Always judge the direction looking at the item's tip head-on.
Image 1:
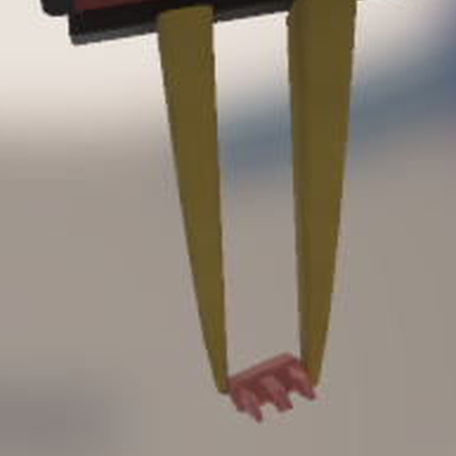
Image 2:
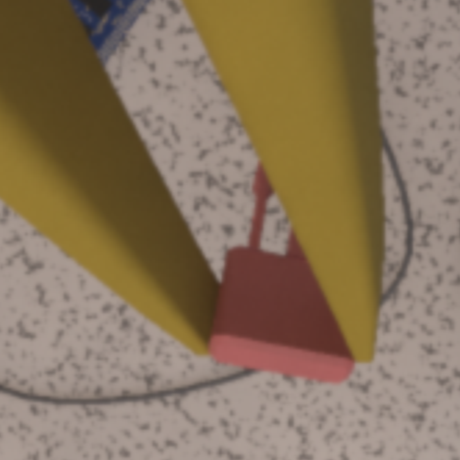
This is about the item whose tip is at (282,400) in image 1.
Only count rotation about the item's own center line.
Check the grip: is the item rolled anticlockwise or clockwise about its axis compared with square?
anticlockwise

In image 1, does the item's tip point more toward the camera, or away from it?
toward

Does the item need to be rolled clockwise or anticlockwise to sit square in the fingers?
clockwise
